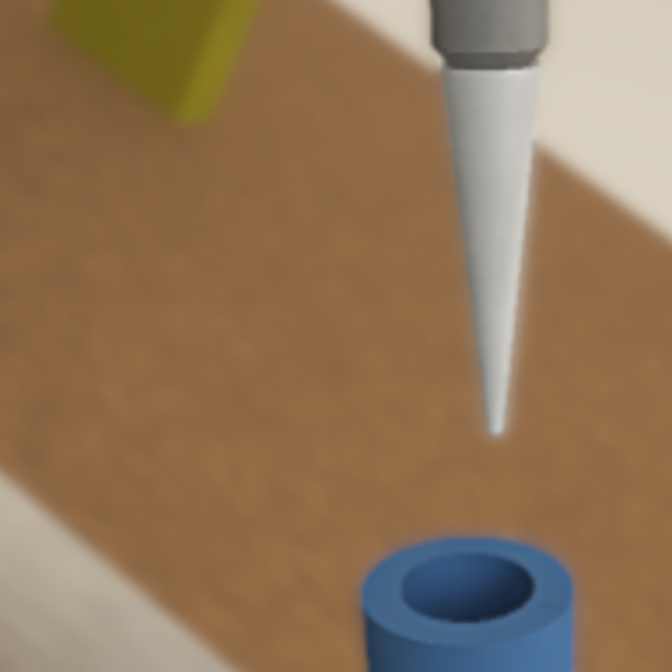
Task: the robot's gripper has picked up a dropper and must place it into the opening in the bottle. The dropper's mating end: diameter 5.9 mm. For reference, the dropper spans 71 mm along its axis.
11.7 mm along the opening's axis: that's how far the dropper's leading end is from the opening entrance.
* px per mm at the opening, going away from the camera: 7.4
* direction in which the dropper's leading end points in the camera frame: [0.02, 0.87, 0.48]
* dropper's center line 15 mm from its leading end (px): (492, 200)
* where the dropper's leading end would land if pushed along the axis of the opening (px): (497, 586)
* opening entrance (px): (467, 586)
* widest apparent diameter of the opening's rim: 135 px
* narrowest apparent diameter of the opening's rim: 70 px
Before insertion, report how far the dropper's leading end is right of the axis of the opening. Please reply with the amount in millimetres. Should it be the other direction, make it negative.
2.1
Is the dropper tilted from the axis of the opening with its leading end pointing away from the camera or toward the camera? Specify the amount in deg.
0.1 deg away
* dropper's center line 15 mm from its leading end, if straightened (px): (491, 199)
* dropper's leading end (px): (495, 431)
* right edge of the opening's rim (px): (534, 584)
